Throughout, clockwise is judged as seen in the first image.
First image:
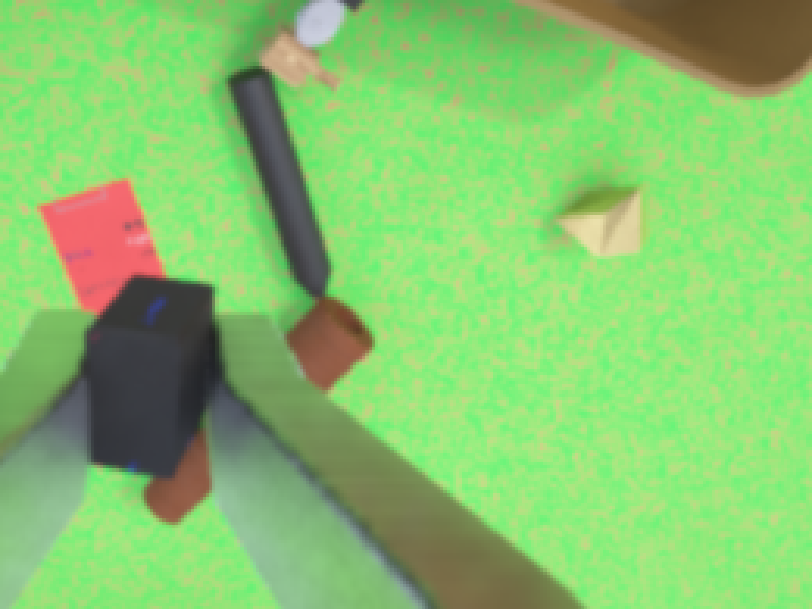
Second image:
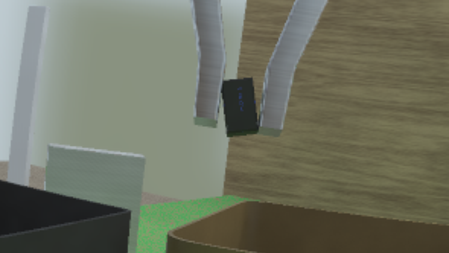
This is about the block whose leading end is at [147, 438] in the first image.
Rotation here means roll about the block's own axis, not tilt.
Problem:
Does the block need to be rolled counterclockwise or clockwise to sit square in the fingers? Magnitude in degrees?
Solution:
15° counterclockwise
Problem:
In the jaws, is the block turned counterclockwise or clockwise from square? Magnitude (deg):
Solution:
15° clockwise
